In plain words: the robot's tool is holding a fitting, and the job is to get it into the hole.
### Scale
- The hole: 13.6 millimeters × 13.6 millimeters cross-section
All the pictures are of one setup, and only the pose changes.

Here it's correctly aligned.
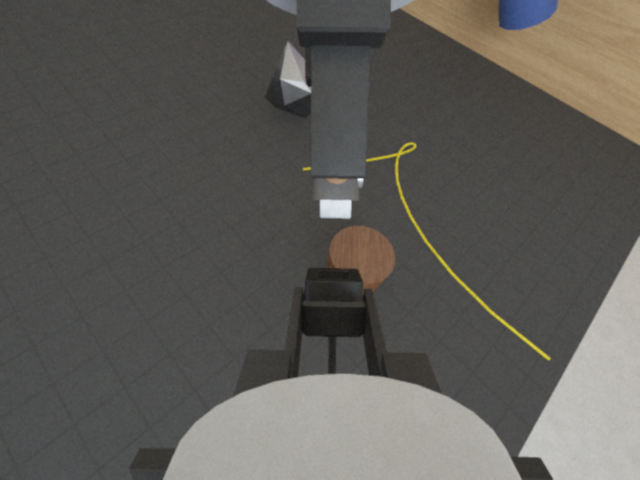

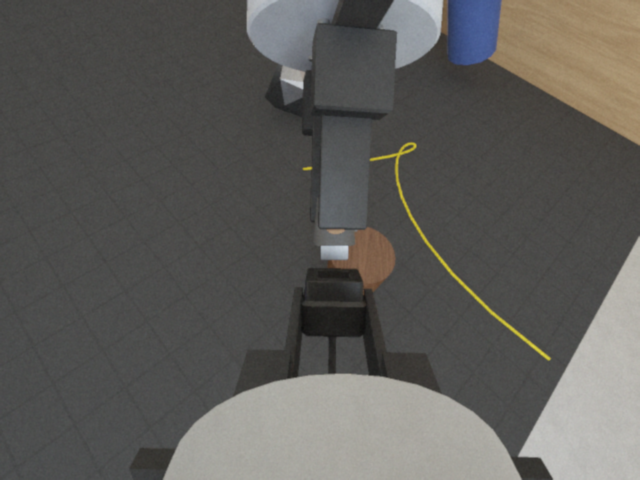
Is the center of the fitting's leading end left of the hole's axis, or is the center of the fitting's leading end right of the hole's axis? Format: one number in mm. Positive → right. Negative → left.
-0.2

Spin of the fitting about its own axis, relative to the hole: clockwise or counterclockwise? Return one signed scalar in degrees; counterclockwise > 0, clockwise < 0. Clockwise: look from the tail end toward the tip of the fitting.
2

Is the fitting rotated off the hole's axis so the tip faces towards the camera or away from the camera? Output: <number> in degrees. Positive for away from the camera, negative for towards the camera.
1

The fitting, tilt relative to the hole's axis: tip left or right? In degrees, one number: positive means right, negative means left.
1

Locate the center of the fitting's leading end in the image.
[333, 257]

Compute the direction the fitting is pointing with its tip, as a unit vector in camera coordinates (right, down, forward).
[0.00, 0.99, 0.16]

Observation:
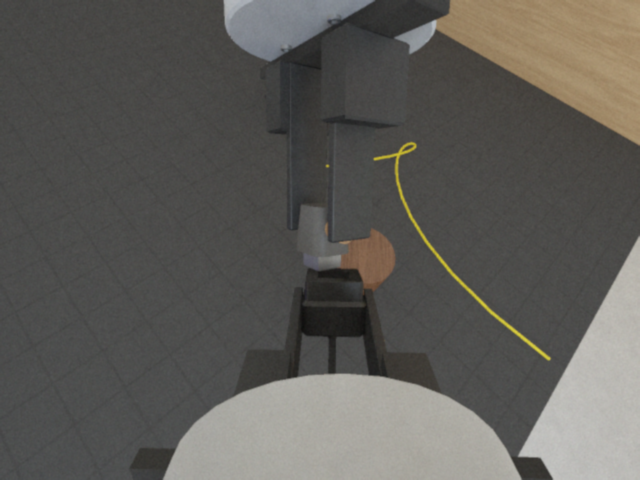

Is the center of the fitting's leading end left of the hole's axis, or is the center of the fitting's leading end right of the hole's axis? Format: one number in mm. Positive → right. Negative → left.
-5.5

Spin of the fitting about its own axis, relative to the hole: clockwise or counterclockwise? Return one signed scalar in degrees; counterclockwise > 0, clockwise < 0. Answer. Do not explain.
35

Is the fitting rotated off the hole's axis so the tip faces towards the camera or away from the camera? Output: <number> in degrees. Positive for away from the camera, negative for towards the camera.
3

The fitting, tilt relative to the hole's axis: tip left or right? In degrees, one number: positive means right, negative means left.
0

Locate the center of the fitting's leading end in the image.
[321, 266]

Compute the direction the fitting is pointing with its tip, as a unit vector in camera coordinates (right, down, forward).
[-0.01, 0.98, 0.20]

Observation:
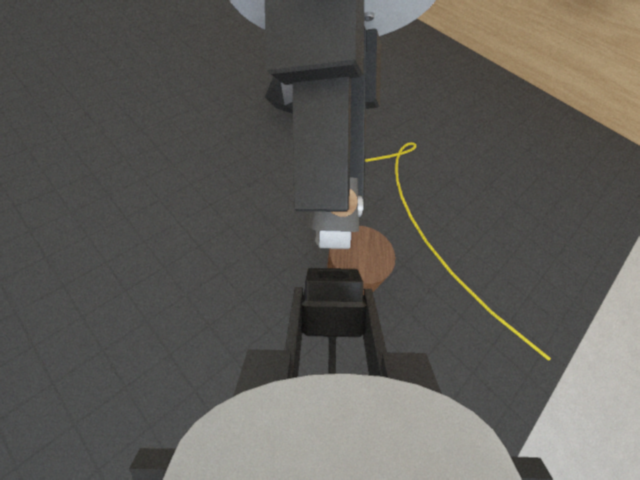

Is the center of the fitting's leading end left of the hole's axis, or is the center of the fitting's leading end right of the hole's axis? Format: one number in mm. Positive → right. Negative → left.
-1.0

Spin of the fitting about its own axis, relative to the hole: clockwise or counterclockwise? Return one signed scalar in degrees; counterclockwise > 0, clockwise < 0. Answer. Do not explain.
9

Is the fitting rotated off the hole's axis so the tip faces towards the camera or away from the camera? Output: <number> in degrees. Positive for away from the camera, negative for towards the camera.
0

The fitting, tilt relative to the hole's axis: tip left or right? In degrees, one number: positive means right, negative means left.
-2

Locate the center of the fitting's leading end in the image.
[331, 245]

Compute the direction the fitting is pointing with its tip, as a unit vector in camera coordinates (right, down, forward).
[-0.05, 0.99, 0.15]

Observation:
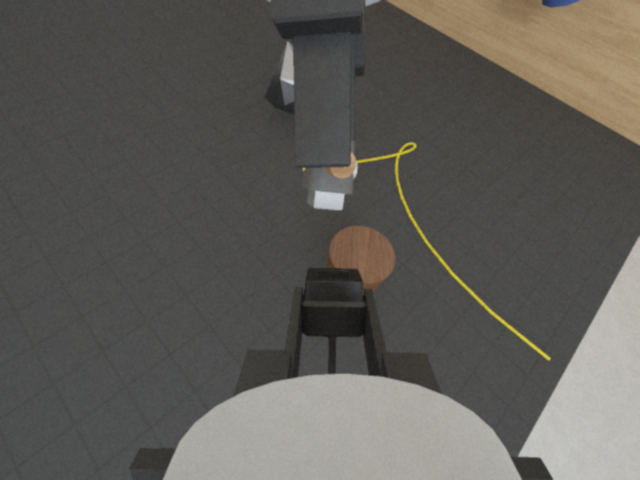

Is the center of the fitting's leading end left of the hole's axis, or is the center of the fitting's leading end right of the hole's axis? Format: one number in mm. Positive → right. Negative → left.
-4.8

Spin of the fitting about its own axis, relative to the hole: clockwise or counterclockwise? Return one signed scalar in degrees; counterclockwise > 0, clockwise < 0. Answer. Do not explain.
16

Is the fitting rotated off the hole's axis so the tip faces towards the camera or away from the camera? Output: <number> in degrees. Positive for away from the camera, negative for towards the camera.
5

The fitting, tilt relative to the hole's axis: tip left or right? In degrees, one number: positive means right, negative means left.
-6

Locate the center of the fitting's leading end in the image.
[324, 206]

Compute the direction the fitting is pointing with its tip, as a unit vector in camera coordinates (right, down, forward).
[-0.12, 0.96, 0.24]

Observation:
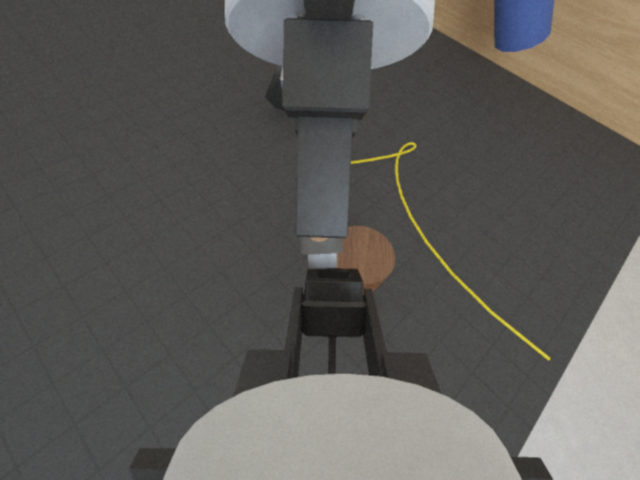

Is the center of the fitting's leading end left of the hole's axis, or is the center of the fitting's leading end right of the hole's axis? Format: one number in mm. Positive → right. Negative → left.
-4.7

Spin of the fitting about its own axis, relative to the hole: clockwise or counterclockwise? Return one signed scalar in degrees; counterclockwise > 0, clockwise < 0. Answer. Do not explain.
-2

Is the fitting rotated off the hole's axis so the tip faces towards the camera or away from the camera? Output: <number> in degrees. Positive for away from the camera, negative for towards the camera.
1

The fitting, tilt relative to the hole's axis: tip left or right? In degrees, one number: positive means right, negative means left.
4

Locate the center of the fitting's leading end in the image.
[323, 265]

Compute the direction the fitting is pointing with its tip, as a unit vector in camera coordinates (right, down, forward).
[0.06, 0.99, 0.16]

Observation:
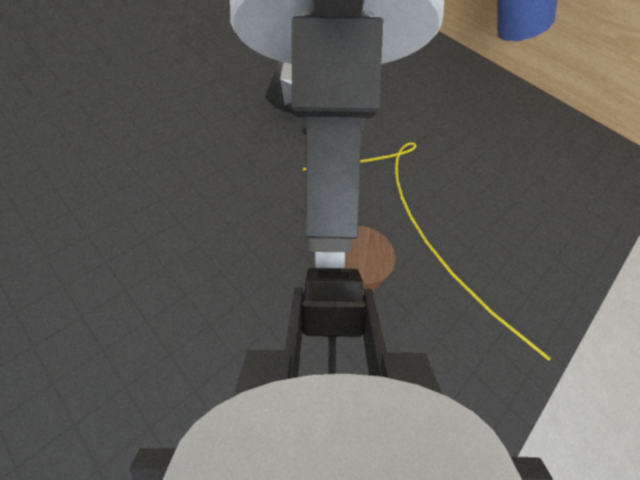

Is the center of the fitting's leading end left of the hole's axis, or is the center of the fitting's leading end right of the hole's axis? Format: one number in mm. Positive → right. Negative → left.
-1.9

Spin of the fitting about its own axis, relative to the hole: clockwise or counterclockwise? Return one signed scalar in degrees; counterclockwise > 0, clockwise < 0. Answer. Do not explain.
0

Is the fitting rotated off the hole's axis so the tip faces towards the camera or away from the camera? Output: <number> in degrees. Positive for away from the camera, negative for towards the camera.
-4

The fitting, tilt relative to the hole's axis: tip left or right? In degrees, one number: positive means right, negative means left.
0

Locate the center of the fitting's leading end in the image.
[329, 265]

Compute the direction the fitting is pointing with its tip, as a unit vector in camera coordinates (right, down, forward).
[-0.01, 1.00, 0.08]

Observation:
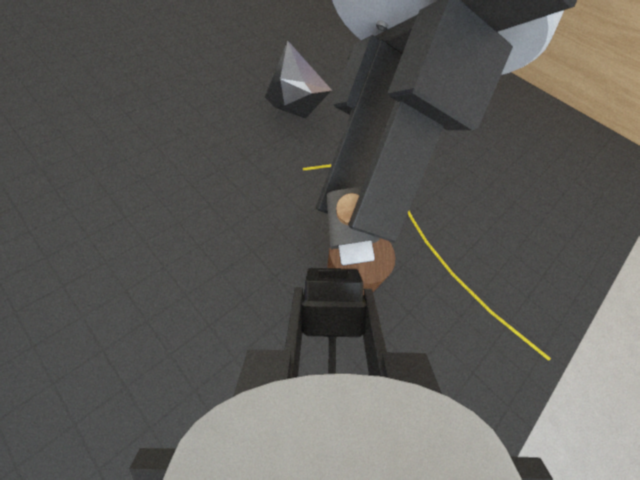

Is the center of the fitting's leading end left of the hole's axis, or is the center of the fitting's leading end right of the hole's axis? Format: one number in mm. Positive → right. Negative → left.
9.8

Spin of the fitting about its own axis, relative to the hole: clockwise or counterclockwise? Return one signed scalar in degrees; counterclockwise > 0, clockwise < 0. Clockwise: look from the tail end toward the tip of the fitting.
-1

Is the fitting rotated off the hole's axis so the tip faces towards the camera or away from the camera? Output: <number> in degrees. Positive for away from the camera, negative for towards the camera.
-14

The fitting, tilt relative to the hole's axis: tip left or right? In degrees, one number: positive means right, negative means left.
10

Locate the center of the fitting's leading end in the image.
[357, 262]

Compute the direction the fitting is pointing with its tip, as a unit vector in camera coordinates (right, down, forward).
[0.15, 0.98, -0.10]
